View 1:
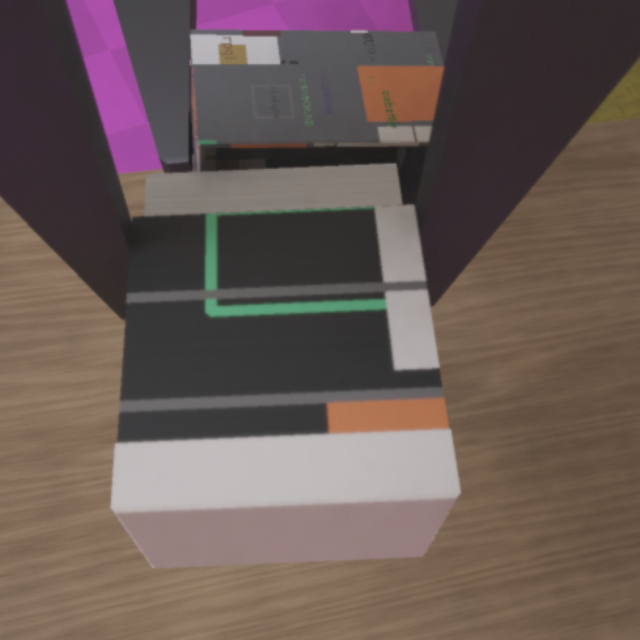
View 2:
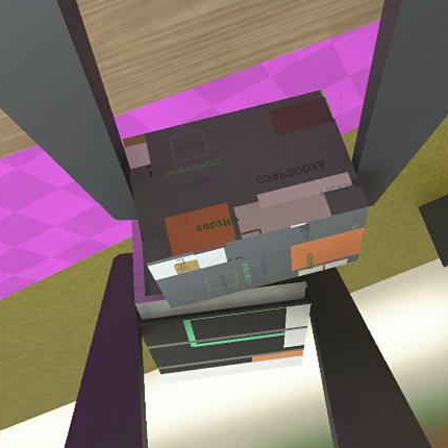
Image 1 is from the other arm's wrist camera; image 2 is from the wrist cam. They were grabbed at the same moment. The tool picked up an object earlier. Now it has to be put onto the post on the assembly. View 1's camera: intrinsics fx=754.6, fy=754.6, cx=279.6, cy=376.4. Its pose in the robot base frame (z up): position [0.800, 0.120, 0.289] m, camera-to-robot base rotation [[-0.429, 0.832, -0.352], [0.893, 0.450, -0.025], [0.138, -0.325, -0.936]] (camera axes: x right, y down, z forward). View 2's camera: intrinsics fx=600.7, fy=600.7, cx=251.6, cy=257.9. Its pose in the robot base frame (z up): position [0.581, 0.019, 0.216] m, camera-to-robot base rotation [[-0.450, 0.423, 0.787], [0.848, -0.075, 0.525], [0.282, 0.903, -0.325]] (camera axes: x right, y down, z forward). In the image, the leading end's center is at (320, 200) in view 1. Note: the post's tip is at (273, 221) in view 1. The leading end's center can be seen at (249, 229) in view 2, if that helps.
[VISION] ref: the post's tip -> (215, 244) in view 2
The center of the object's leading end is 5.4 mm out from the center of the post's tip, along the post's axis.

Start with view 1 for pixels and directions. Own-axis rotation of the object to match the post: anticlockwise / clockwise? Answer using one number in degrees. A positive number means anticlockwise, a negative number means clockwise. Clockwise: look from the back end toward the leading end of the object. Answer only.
-6
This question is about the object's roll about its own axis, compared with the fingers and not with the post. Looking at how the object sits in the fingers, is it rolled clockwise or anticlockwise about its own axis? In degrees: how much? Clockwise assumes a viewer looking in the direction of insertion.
Anticlockwise, 11°
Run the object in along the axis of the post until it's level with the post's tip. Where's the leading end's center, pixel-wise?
(322, 220)
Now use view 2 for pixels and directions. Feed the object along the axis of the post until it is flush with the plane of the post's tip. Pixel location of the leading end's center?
(250, 239)
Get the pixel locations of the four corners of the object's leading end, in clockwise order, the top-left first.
(149, 200), (319, 157), (357, 261), (171, 309)
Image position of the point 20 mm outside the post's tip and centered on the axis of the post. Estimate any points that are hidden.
(209, 204)
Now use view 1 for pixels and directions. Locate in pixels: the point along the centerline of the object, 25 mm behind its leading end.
(307, 110)
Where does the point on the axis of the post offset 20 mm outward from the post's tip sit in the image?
(270, 150)
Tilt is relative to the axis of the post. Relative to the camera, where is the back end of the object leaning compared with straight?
Toward the camera
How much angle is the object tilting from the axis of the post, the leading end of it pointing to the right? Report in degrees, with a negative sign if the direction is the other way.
3
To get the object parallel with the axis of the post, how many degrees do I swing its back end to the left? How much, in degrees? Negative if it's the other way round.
-3
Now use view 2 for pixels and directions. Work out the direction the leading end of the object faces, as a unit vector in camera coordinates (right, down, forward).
[0.07, 0.42, 0.90]
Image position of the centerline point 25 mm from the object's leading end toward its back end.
(241, 181)
